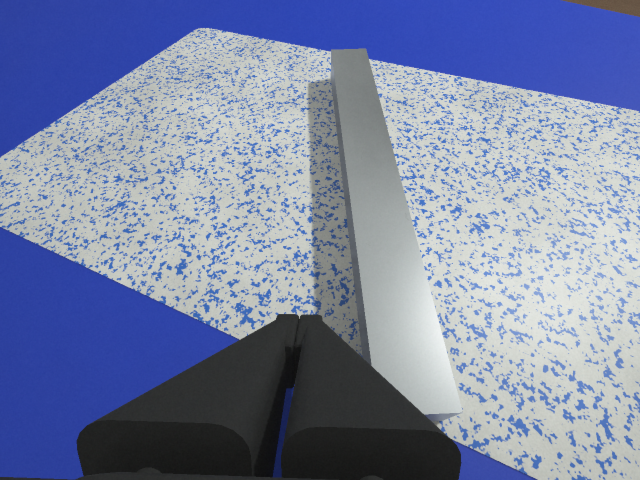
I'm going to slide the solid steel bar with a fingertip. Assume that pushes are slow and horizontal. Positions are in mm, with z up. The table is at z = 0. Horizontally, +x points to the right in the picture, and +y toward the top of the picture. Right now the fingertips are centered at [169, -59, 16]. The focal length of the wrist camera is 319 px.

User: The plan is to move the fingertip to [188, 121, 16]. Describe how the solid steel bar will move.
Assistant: It slides along with almost no turn.
